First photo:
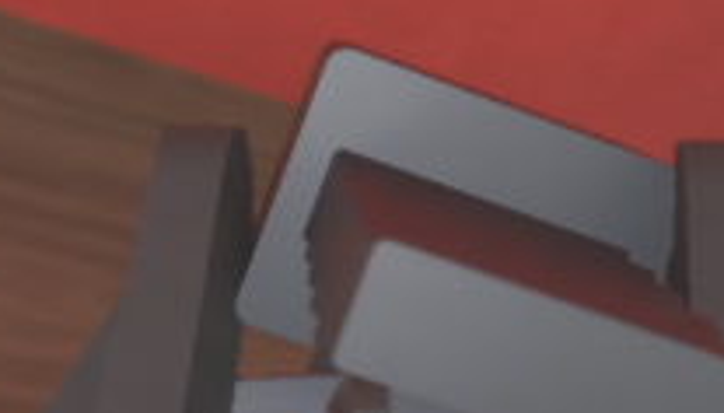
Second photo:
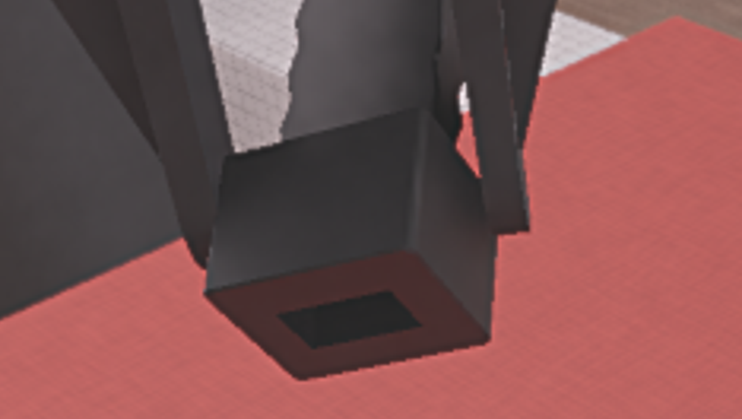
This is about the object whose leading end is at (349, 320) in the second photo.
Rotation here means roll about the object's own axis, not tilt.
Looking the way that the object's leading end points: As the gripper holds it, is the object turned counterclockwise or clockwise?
clockwise
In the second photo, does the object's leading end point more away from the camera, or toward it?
toward
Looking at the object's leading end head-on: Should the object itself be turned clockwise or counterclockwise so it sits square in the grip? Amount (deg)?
clockwise, 18.8°
